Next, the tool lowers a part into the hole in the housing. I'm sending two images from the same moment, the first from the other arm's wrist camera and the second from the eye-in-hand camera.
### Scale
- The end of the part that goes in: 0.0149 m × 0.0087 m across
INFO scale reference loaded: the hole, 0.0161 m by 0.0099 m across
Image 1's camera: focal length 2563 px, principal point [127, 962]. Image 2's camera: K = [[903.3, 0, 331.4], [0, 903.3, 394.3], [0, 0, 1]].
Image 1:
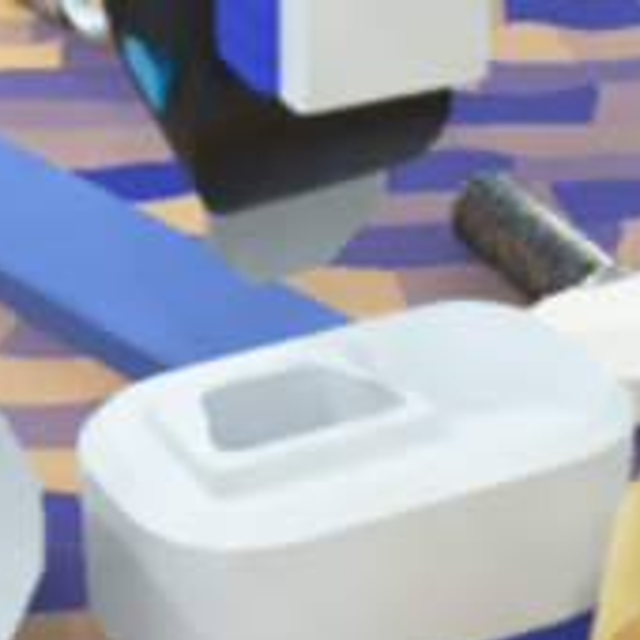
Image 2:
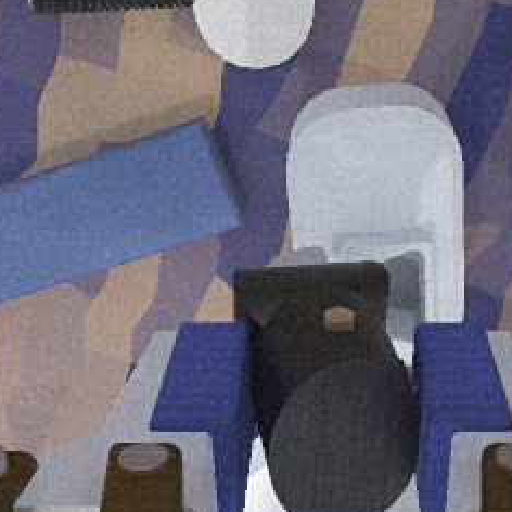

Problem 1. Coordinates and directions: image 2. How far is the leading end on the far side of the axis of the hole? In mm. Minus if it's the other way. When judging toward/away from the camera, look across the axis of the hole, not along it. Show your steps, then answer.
Image 2: leading end at [284, 270], hole at [392, 300]
Image 1: leading end at [282, 260], hole at [289, 400]
Let g be the gap along the axis, d the offset away from image 2's camera, and s the offset to the right in image 2
s ≈ -16.4 mm
In image 2 it looks -6.6 mm out along the axis: 0.44 g + 0.89 d + 0.12 s = -6.6
In image 1 it looks 11.1 mm out along the axis: 0.87 g - 0.2 d - 0.44 s = 11.1
Solving: g = 2.9 mm, d = -6.7 mm
Answer: -6.7

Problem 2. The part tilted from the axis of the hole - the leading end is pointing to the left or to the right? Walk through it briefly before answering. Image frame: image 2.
Leading end at [284, 270]
30 mm back along its center line: [326, 391]
If it were straight, that would be at [274, 371]
The difference has a component of 50.9 px to the right
At about 8.17 px/mm, that's 50.9 / 8.17 = 6.2 mm
Its back end leans asin(6.2 / 30) = 12° that way, so its leading end points to the left
Answer: left

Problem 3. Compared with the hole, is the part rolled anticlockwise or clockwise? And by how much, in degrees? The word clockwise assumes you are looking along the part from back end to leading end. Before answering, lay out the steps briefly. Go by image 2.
Across its leading end, its midline runs from [271, 271] to [298, 269]
Matched to the hole, that would run from [271, 273] to [298, 268]
So it's rolled about 6° clockwise
Answer: clockwise, 6°

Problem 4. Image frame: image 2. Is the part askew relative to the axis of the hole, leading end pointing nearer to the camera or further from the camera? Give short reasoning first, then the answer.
If it were straight, the part would be seen about 24° from end-on
It's seen about 31° from end-on
Its back end leans 31 - 24 = 7° further from the camera, so its leading end points nearer to the camera
Answer: nearer

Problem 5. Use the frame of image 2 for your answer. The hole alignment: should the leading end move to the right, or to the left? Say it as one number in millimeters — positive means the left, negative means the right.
-16.4
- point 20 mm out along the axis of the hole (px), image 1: [288, 150]
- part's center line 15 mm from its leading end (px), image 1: [277, 103]
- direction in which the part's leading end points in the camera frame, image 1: [0.07, 0.57, 0.82]
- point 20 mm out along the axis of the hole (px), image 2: [401, 363]
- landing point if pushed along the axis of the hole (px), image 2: [285, 262]
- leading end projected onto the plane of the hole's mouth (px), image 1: [282, 293]
